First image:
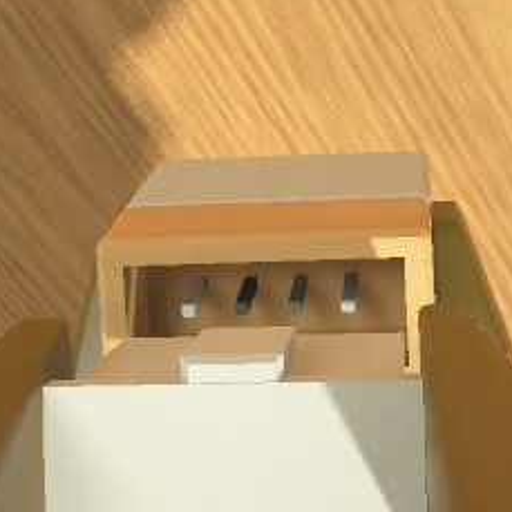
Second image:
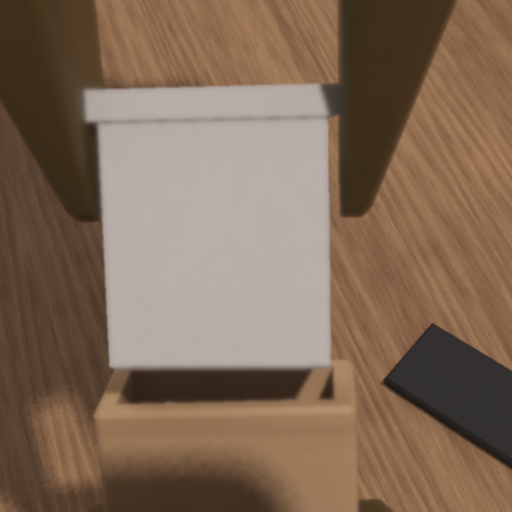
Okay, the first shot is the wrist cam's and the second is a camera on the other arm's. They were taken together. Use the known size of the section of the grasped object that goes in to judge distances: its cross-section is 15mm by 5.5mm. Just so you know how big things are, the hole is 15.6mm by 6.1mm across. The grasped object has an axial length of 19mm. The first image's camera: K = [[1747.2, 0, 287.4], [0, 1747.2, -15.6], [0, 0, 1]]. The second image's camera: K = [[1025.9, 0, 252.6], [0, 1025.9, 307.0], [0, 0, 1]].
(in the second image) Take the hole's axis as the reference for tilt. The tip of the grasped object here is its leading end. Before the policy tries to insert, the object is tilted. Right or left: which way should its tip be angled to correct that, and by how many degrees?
Right, 2.2 degrees
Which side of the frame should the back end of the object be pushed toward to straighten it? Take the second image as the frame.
Left
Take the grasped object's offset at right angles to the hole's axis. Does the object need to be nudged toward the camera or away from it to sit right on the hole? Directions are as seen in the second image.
Away from it
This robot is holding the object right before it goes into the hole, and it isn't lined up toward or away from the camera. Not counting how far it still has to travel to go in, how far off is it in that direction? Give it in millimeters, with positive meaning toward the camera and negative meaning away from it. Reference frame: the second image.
+3.0 mm
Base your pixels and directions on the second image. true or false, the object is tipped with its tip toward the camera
true
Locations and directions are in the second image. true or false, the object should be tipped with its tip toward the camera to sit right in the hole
false
